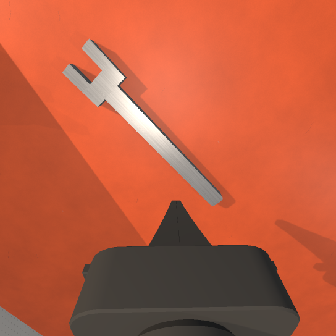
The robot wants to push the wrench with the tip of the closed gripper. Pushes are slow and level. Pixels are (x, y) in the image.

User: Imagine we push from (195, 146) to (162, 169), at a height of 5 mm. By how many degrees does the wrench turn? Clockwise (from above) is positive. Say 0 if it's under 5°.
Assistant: 20
